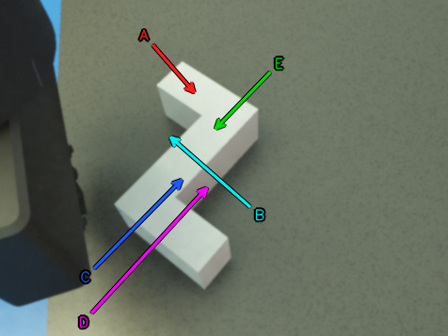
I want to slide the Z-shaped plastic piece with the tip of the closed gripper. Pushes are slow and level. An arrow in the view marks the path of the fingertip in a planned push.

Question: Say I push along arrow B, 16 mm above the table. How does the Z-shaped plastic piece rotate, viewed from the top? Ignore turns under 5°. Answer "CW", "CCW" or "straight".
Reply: CCW
